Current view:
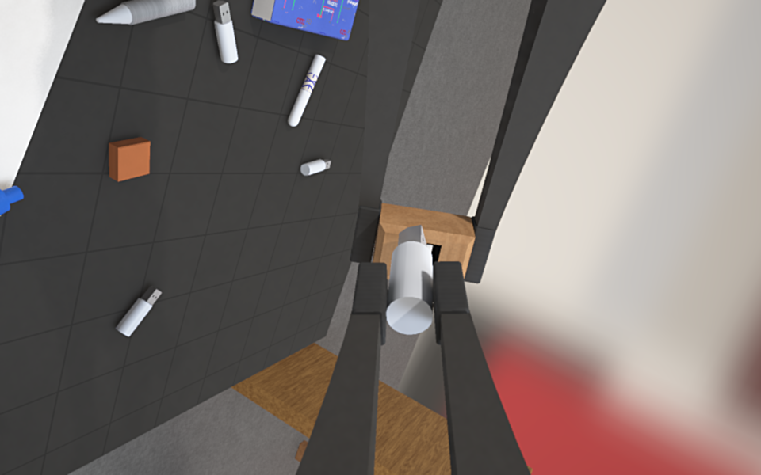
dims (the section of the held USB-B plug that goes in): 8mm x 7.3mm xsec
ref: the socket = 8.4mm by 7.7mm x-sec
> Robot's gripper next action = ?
Turn the held USB-B plug 24.2 degrees clockwise, as seen from its back end. Move the held USB-B plug 4.4 mm right and 8.4 mm away from the camera. Then guide it straight in.
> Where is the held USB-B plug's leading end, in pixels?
(412, 237)
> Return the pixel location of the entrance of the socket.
(427, 254)
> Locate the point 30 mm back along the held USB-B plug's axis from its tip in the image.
(410, 293)
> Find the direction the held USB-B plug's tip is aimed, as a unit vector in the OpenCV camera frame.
[0.06, -0.49, 0.87]
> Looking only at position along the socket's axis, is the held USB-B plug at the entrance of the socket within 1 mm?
no
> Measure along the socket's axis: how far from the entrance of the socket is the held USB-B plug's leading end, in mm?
3.6 mm
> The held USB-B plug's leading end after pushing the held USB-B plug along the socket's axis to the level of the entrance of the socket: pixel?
(412, 232)
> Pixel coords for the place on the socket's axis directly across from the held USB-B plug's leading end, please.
(427, 260)
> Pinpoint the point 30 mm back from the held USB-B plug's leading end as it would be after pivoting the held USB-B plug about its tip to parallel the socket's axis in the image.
(414, 293)
